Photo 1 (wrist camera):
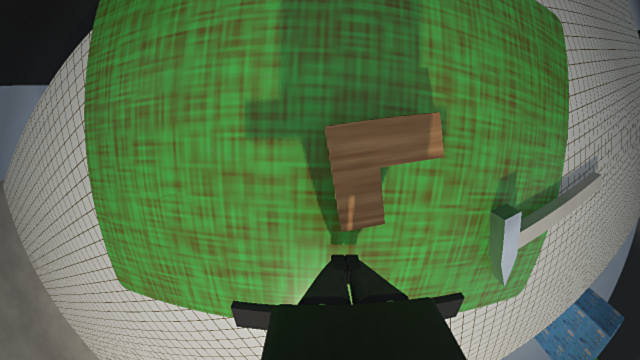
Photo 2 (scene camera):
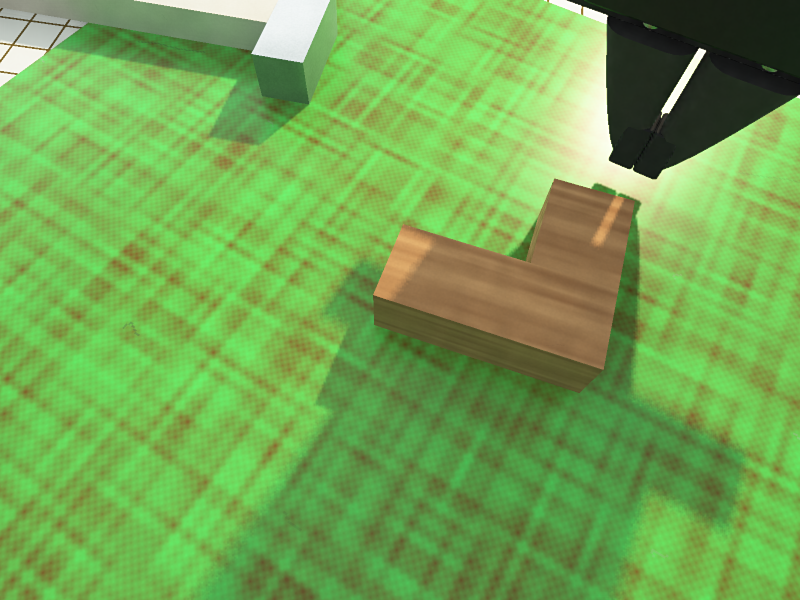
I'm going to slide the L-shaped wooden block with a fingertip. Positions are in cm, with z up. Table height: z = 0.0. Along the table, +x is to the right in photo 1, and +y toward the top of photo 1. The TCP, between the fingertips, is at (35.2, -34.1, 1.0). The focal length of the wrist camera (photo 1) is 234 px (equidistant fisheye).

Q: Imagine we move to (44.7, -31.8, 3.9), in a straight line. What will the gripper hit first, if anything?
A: Nothing

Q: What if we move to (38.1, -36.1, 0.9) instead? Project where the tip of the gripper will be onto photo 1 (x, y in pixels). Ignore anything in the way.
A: (378, 278)

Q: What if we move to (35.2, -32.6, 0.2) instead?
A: (343, 238)

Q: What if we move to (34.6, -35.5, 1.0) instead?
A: (335, 276)
